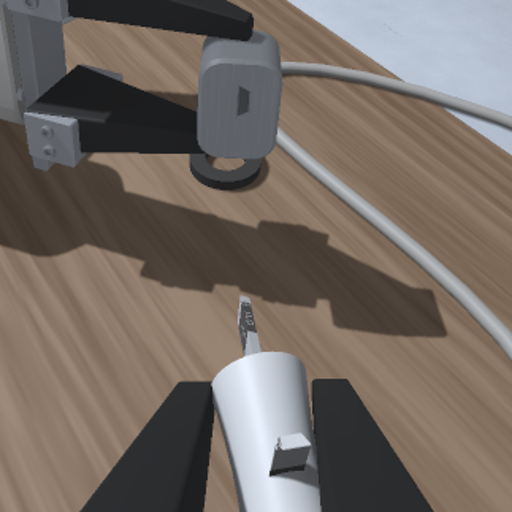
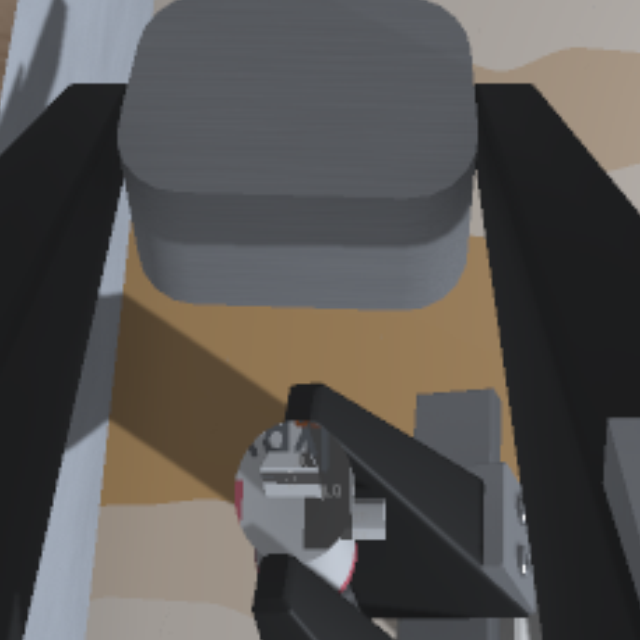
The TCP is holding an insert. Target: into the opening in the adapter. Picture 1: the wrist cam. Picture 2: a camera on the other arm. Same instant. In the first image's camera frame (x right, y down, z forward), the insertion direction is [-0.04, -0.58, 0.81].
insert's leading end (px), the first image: [243, 307]
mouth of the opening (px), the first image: [243, 102]
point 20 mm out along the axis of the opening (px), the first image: [243, 143]
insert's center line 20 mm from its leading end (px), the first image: [261, 398]
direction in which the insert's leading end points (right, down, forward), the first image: [-0.21, -0.58, 0.79]
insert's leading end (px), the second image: [288, 460]
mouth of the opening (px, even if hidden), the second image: [342, 192]
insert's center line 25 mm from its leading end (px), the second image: [296, 502]
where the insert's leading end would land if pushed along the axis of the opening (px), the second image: [268, 183]
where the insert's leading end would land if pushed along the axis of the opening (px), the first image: [244, 126]
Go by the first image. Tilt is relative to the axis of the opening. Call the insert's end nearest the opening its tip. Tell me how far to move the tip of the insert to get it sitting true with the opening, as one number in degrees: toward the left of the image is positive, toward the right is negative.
-10°
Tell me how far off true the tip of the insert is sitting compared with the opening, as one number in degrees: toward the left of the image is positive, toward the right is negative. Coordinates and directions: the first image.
10°
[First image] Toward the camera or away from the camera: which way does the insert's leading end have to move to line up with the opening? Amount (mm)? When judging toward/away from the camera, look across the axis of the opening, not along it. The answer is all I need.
8 mm toward
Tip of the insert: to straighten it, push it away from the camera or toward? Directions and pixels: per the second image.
Away
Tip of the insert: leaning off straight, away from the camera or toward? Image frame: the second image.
Toward
